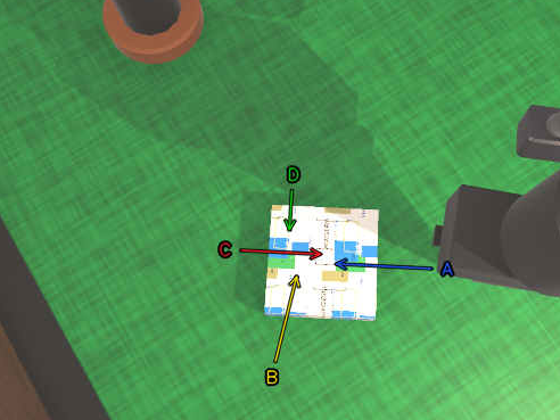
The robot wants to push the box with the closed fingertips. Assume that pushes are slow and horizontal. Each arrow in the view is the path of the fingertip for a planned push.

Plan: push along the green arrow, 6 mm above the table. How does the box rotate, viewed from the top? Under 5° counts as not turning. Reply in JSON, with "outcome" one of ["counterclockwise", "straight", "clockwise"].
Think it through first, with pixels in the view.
The push goes from (291, 190) to (289, 229).
In the view, it goes mostly down.
The center of mass is at (322, 262).
The push's line passes left of the center of mass.
Pushing down, left of the center of mass, turns it counterclockwise.
Answer: {"outcome": "counterclockwise"}
